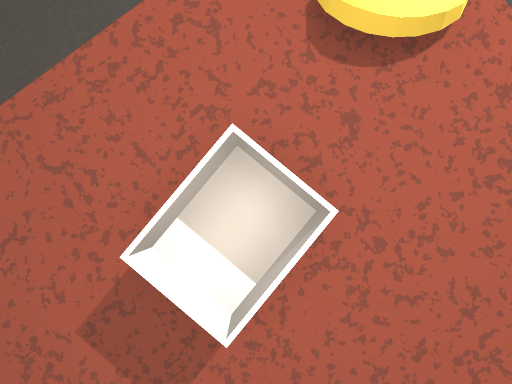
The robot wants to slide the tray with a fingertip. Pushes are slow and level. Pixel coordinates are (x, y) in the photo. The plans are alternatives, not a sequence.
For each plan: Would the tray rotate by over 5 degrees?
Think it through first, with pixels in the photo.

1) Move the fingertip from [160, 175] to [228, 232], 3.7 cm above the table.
Center of mass: [232, 230]
Looking along the push, its line passes 0.2 cm right of the center of mass.
That leaves almost no lever to turn it.
Answer: No.

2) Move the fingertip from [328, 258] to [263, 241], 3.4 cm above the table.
Center of mass: [232, 230]
Looking along the push, its line passes 0.1 cm left of the center of mass.
That leaves almost no lever to turn it.
Answer: No.
